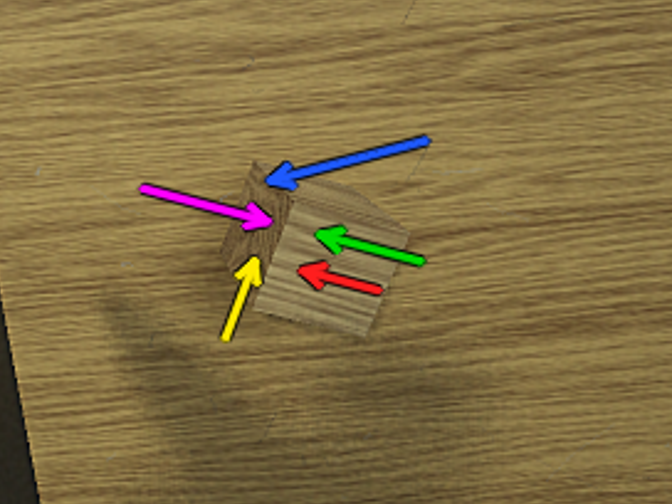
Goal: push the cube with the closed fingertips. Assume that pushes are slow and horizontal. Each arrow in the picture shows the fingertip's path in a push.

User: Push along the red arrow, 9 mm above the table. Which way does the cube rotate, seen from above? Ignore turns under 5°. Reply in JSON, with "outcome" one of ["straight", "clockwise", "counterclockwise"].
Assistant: {"outcome": "clockwise"}
